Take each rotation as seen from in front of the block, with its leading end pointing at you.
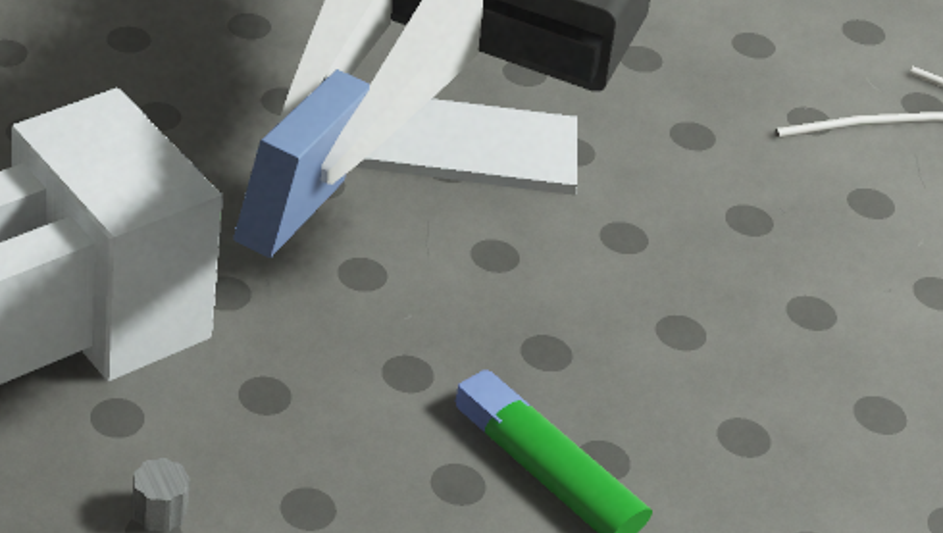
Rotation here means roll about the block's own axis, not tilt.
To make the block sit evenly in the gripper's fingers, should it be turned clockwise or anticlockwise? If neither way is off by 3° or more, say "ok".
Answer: Anticlockwise
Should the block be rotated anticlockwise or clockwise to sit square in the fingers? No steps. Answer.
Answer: Anticlockwise
